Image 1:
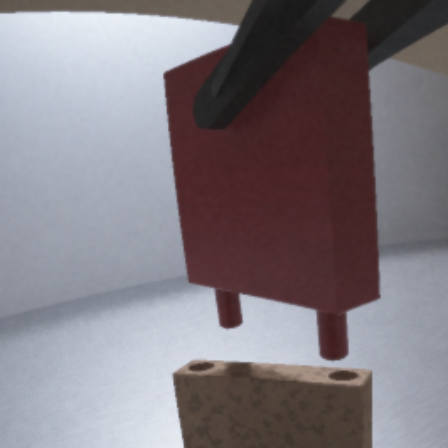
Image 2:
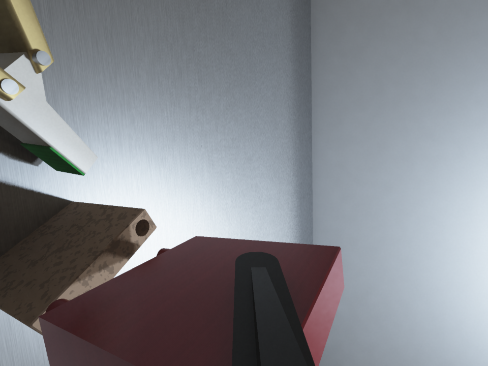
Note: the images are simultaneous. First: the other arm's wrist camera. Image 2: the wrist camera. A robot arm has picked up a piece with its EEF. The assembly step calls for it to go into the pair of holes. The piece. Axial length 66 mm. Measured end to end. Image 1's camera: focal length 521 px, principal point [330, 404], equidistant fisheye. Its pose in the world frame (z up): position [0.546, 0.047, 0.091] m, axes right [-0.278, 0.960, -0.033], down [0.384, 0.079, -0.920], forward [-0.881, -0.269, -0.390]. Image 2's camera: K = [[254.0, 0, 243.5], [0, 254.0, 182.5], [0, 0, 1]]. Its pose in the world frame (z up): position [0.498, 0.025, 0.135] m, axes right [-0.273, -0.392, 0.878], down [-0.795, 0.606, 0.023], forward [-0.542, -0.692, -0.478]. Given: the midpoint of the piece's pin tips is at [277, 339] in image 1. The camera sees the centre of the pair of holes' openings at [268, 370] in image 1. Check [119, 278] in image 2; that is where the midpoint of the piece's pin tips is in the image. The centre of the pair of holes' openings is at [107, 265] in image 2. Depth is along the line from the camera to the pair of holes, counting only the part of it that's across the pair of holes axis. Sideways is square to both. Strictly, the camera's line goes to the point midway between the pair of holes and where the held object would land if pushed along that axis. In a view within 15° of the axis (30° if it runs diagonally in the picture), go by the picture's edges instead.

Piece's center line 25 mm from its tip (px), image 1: [266, 232]
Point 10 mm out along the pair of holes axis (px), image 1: [265, 329]
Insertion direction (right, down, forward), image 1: [0.03, 0.92, 0.39]
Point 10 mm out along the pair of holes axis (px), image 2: [126, 271]
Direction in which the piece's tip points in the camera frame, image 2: [-0.85, 0.05, 0.52]
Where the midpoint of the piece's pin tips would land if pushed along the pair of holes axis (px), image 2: [105, 273]
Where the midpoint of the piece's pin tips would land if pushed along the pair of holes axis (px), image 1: [279, 369]

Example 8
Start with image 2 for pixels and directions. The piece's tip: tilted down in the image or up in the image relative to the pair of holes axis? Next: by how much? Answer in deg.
2° down

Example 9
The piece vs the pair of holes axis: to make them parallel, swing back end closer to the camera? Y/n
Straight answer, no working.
No

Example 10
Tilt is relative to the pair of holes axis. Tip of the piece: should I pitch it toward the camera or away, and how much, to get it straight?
Toward, 4°

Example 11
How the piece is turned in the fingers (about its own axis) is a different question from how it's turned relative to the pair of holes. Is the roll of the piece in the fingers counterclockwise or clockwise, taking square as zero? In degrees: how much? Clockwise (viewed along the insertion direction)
0°

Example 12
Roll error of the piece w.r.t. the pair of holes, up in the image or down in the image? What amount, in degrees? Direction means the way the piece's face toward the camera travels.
28° up

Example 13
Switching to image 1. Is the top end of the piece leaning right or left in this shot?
Left.
